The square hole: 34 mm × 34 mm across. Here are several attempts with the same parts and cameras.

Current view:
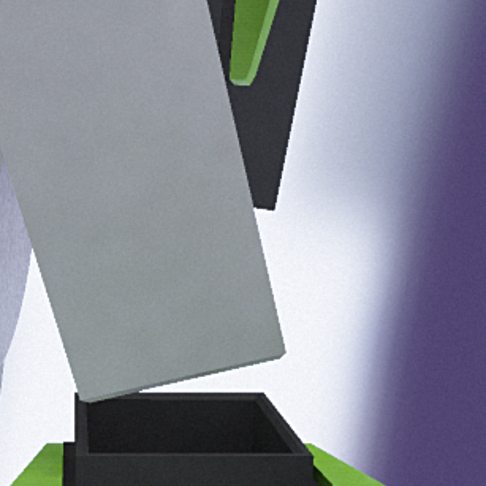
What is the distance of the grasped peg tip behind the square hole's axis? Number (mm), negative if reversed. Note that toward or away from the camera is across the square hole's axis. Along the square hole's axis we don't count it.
0
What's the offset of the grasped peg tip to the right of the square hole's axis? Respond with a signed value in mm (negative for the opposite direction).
0
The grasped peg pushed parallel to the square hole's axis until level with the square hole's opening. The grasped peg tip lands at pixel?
(180, 420)
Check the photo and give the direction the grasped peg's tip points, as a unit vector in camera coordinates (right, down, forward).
[0.28, 0.91, 0.32]
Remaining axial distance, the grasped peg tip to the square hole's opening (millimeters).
13 mm

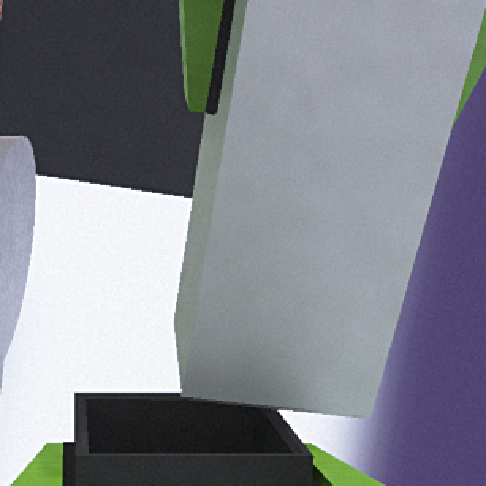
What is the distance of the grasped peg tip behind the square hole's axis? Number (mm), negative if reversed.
17
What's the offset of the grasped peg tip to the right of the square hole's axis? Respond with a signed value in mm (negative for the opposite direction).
15
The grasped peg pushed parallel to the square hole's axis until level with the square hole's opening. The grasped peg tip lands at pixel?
(260, 399)
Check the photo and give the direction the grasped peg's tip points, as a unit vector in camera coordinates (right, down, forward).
[-0.09, 0.89, 0.45]
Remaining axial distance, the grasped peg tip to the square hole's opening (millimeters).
6 mm

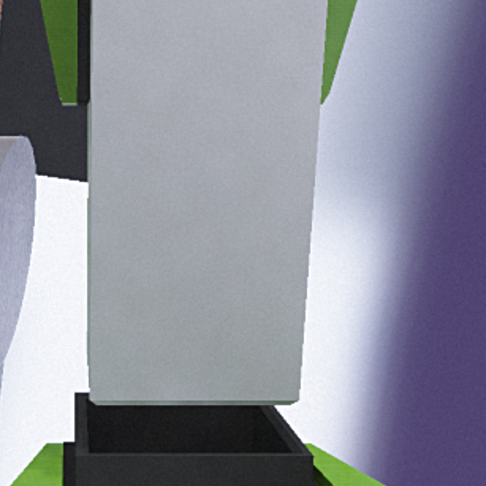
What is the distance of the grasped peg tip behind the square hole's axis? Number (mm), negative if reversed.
0
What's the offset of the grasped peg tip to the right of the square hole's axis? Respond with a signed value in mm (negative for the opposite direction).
0
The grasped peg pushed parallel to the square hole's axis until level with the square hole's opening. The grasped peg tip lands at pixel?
(180, 420)
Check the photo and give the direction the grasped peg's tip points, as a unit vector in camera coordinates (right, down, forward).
[0.00, 0.97, 0.25]
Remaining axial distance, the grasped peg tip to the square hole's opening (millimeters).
7 mm

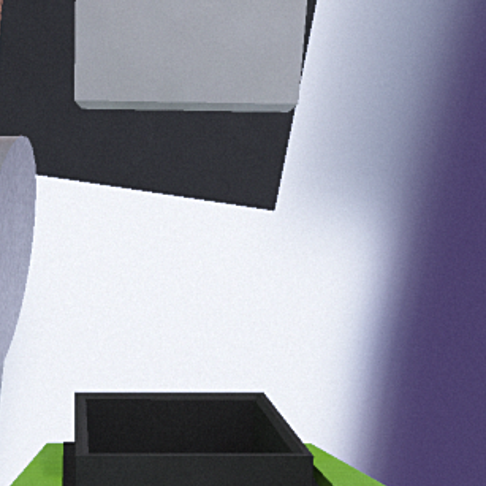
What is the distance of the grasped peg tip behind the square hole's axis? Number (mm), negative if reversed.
3
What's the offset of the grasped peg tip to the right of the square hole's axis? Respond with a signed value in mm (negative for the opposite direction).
-3
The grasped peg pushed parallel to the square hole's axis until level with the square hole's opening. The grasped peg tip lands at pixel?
(166, 415)
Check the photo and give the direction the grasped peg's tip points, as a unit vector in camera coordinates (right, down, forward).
[-0.02, 0.96, 0.29]
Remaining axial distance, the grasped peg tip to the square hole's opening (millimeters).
54 mm

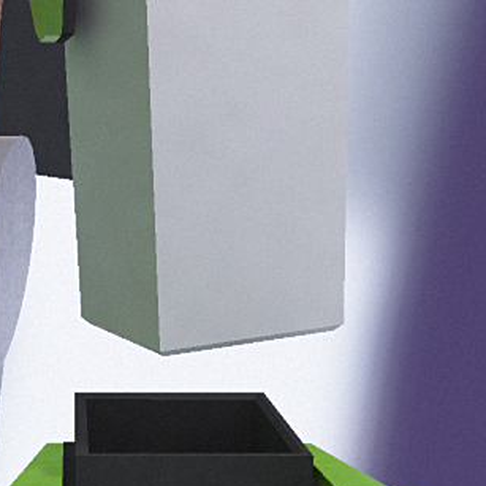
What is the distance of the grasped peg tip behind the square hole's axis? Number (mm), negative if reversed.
1
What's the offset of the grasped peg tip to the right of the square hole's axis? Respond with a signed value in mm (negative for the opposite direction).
4
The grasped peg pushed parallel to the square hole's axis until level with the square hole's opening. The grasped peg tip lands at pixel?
(200, 420)
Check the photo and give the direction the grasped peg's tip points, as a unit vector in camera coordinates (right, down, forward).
[0.06, 0.97, 0.25]
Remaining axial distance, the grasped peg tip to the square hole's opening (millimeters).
17 mm
